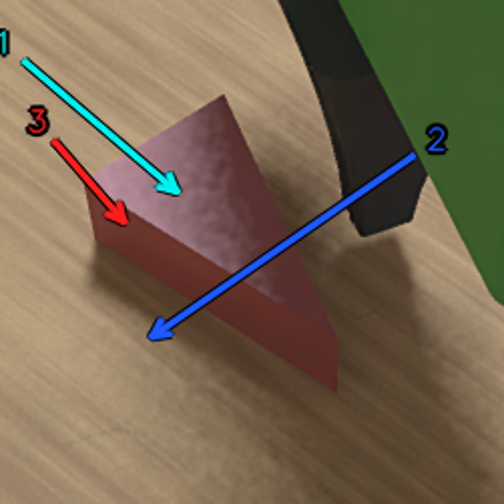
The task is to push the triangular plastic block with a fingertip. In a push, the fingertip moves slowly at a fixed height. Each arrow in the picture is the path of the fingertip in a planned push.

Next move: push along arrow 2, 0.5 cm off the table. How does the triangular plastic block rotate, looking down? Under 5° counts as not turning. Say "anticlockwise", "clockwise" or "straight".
clockwise

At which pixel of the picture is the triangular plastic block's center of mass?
[215, 231]

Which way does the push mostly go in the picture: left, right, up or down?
left
